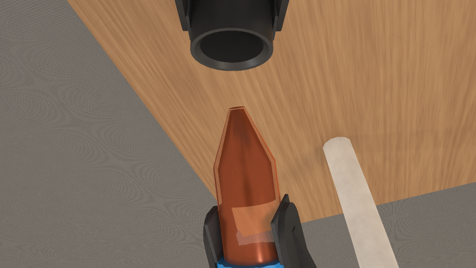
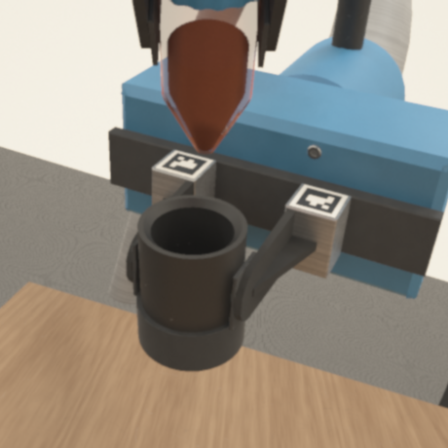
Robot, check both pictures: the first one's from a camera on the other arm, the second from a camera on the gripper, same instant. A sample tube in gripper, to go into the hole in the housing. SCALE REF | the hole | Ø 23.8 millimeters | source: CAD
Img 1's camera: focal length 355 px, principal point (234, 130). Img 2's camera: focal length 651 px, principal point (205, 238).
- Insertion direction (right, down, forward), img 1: [0.00, -0.95, 0.31]
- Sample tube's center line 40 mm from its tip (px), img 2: (209, 14)
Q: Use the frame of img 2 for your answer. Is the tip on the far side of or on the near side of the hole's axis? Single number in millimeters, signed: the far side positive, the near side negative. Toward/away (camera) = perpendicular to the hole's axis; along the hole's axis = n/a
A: 2.1
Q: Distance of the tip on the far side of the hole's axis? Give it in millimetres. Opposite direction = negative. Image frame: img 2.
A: 2.1
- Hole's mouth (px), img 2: (192, 224)
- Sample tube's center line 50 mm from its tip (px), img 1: (255, 253)
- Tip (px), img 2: (205, 146)
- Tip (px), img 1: (236, 107)
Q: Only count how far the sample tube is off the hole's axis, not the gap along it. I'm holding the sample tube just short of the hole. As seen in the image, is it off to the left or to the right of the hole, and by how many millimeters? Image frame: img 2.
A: To the right, 3.1 mm
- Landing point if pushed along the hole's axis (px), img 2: (203, 220)
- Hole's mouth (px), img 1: (231, 51)
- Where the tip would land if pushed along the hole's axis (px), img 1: (236, 47)
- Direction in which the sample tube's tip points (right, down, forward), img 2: [-0.02, 0.59, 0.81]
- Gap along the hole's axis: 23.6 mm
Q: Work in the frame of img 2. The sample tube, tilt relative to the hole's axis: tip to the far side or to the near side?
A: Far side
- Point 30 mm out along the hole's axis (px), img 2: (193, 128)
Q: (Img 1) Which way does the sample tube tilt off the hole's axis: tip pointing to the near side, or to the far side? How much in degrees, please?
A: Near side, 16 degrees
